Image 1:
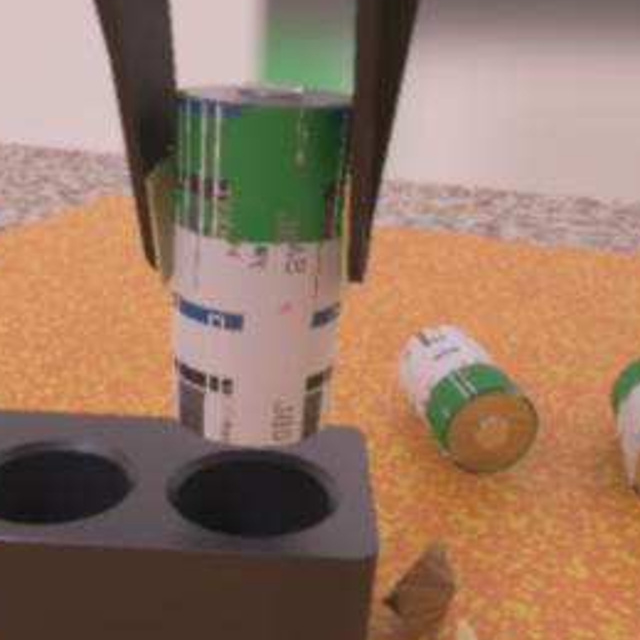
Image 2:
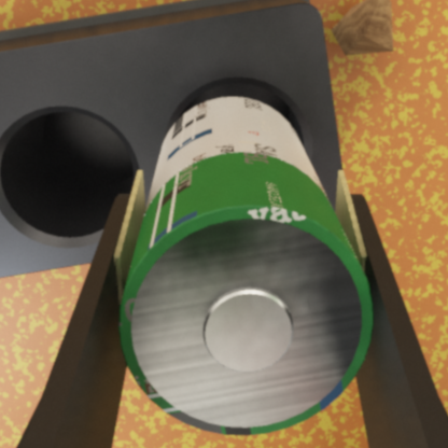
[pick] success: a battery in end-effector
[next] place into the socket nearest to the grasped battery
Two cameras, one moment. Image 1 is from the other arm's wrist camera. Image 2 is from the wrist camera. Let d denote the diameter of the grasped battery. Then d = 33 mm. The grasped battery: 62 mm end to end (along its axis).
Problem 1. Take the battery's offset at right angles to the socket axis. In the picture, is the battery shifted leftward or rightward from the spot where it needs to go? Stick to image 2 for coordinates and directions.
It's shifted leftward.

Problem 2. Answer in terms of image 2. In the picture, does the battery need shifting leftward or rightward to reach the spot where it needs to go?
It needs shifting rightward.

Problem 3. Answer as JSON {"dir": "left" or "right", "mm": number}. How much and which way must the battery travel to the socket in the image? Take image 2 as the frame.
{"dir": "right", "mm": 2}

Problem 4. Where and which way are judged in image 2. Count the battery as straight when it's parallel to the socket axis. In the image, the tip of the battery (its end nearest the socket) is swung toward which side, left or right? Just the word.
left

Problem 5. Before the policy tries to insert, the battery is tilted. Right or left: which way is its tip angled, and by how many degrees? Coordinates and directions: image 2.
Left, 2 degrees

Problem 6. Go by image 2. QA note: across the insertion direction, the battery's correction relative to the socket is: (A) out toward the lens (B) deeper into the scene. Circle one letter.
B

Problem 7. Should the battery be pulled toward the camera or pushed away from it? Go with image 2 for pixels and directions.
pushed
